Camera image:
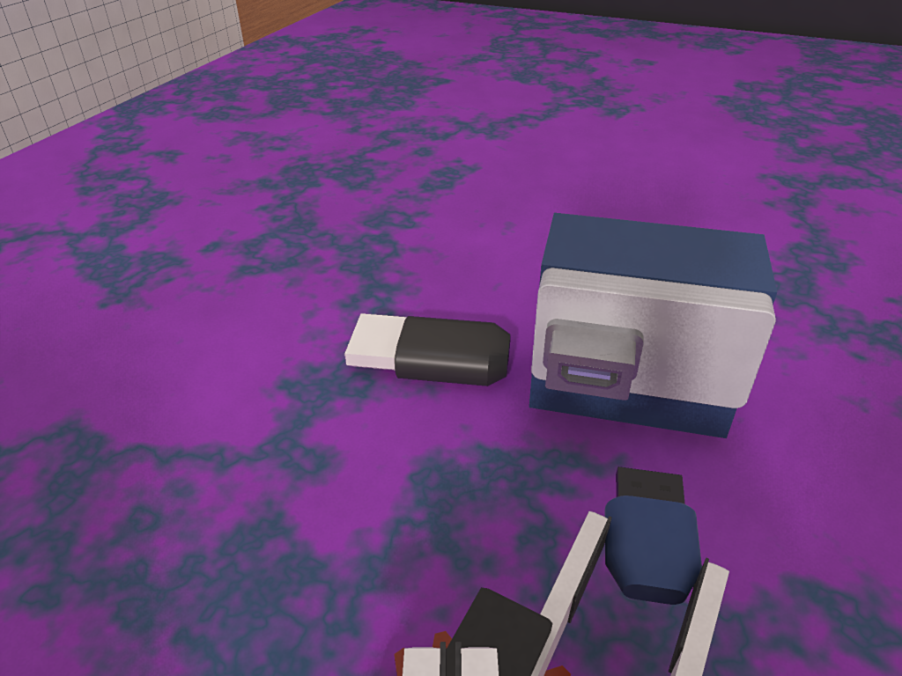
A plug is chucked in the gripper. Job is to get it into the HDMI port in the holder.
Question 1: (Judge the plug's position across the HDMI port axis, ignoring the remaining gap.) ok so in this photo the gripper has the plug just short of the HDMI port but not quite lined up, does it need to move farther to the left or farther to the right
farther to the left
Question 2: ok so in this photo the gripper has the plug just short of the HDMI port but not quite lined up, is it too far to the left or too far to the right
too far to the right
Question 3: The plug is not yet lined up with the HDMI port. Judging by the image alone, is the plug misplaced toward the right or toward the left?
Toward the right
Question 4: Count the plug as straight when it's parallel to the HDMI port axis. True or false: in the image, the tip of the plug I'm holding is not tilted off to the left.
False
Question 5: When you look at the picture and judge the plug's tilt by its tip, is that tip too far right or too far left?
The tip is too far left.
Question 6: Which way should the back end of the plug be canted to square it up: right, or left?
It should be canted left.
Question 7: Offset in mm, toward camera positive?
2.1 mm
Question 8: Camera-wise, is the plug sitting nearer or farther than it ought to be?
nearer
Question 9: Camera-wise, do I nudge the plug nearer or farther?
farther
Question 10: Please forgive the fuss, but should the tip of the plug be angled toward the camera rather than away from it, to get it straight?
No
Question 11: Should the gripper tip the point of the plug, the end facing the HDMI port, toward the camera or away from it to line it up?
Away from it
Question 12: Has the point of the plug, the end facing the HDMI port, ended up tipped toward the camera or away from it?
Toward the camera
